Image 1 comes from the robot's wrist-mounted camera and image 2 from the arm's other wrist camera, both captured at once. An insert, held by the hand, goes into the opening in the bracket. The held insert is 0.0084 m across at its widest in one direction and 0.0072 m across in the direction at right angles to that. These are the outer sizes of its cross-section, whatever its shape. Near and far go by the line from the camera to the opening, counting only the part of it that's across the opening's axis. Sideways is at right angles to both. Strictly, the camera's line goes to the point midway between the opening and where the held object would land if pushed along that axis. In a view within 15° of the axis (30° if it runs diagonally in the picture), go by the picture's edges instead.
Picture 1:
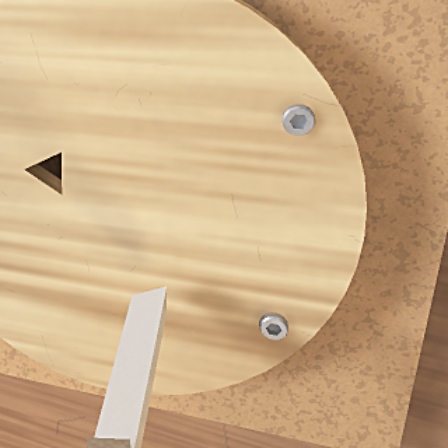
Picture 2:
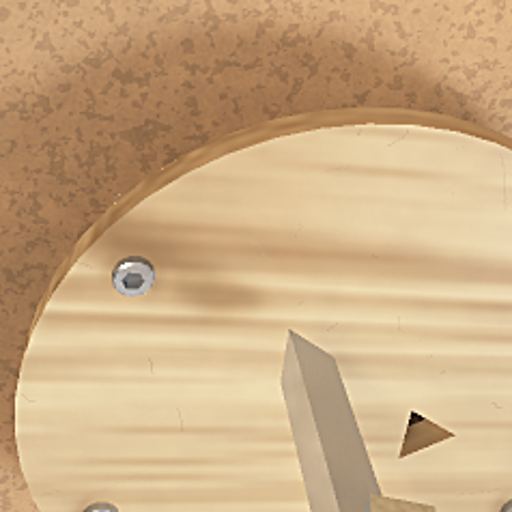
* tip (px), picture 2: x=301, y=356

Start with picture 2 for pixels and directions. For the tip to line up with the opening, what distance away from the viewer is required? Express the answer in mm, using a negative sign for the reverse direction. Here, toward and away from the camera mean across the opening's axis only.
30.9

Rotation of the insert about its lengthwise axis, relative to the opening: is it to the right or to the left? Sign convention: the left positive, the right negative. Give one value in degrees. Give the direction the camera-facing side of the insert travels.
0
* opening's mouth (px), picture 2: x=422, y=435

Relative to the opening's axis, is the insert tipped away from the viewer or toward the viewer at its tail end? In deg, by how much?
toward, 9°

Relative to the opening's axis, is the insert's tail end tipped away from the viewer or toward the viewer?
toward
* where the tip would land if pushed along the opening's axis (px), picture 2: x=293, y=318
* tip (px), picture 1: x=154, y=299
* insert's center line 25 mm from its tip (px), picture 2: x=337, y=481
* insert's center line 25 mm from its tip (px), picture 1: x=131, y=404
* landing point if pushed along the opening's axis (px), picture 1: x=160, y=278
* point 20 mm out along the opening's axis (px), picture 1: x=14, y=213
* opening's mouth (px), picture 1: x=48, y=172
